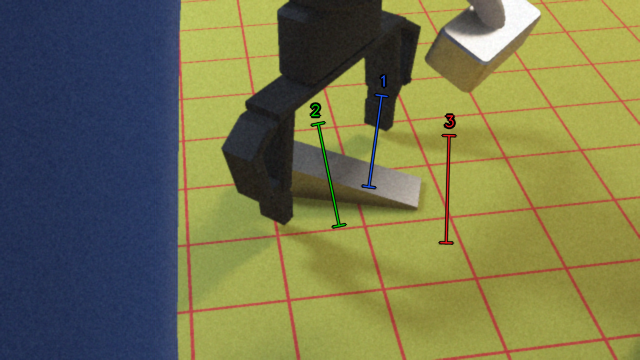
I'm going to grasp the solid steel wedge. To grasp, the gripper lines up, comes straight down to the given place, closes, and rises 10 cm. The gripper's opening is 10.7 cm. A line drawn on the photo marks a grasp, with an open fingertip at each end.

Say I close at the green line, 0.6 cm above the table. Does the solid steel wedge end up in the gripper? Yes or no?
Yes

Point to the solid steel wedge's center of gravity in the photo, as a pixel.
(320, 174)
